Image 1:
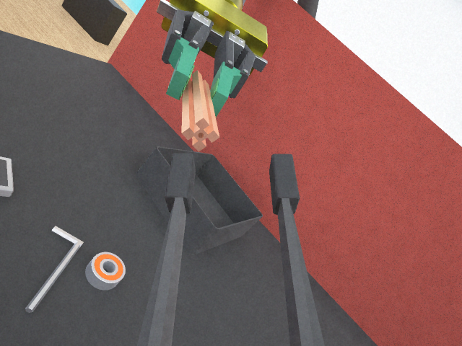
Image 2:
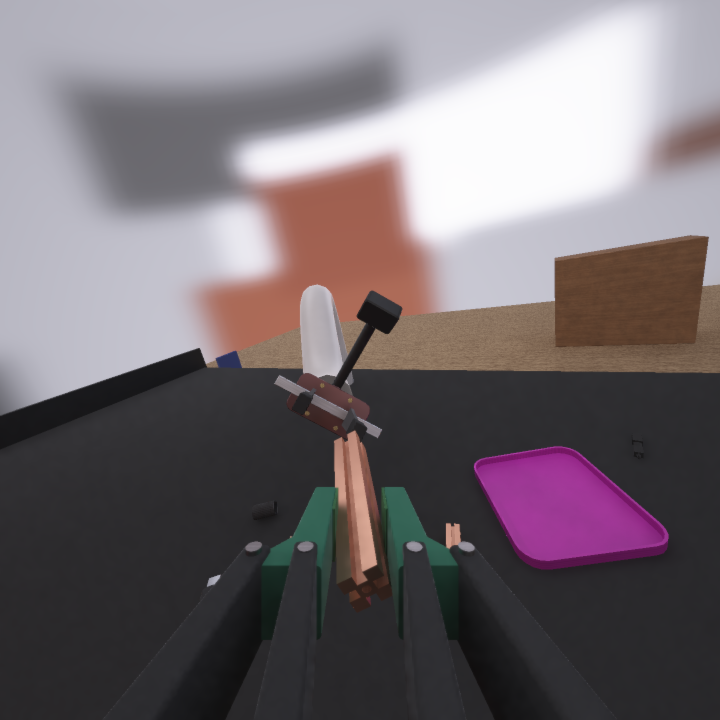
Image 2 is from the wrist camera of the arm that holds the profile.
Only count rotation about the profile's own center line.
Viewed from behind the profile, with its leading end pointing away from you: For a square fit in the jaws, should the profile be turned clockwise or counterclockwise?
clockwise

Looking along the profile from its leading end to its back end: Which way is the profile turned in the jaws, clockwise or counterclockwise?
clockwise

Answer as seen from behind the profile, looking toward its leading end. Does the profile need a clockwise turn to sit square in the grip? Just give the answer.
yes

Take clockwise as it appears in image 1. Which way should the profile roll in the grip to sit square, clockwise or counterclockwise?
counterclockwise

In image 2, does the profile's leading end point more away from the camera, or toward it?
away
